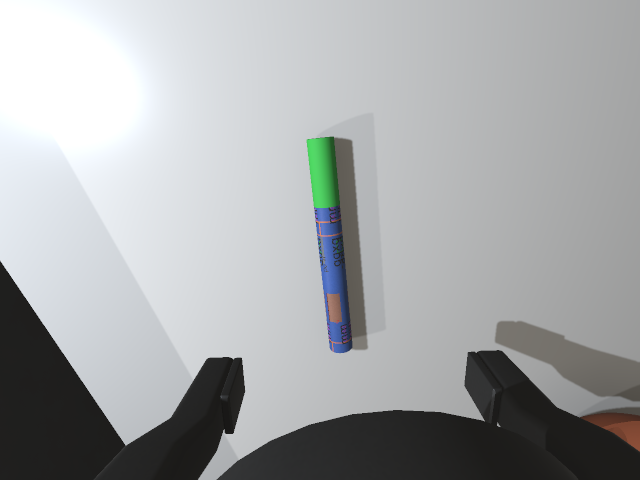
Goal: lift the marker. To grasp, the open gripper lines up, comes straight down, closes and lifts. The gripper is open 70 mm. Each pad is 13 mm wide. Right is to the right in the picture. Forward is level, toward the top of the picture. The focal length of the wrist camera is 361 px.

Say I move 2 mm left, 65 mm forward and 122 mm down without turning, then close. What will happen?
It's held firmly, and lifts cleanly.

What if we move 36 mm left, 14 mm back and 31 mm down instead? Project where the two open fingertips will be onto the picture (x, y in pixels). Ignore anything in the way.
(173, 354) and (344, 350)

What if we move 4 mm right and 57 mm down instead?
(276, 295) and (426, 291)

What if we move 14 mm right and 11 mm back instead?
(290, 403) and (505, 398)

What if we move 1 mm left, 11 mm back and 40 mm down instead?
(260, 335) and (423, 331)
